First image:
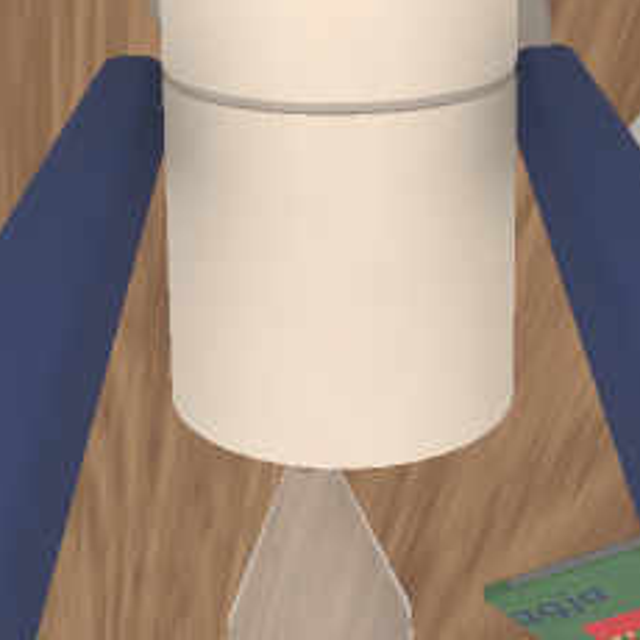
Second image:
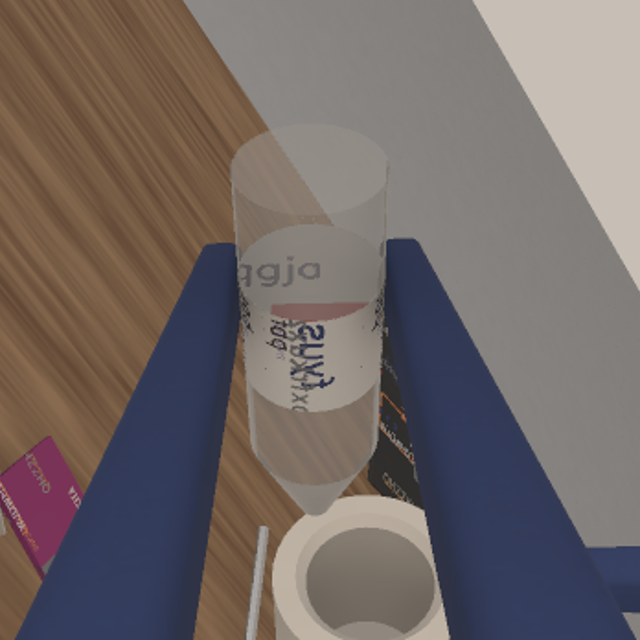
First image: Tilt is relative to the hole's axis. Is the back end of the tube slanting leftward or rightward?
It slants rightward.

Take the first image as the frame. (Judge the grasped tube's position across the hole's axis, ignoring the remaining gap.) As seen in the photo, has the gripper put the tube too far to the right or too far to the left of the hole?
It has put it too far to the left.

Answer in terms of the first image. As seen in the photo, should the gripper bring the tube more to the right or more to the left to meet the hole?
It should bring it more to the right.

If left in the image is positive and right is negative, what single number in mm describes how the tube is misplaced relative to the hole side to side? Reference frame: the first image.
+2.5 mm

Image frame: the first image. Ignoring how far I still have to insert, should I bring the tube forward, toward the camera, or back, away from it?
I should bring it forward.
